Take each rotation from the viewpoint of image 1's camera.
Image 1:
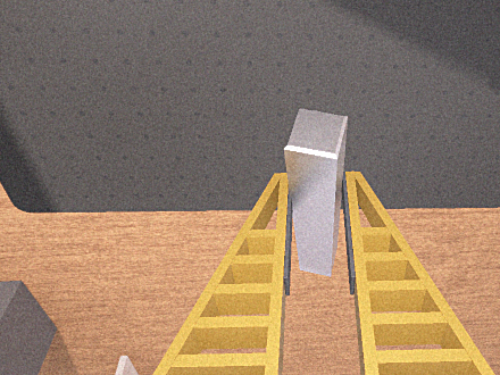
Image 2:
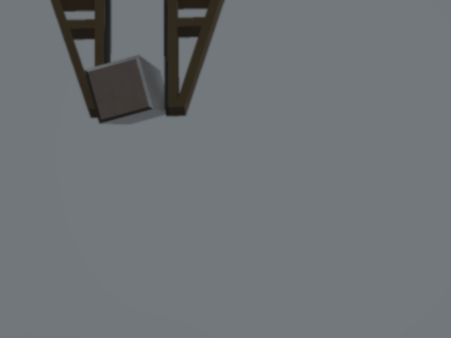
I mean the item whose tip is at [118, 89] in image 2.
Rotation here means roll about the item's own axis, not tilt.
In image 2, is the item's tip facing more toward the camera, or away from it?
toward
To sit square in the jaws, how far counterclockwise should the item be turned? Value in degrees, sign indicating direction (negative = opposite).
14
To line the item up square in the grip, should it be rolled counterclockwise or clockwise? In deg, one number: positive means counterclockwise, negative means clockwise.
14
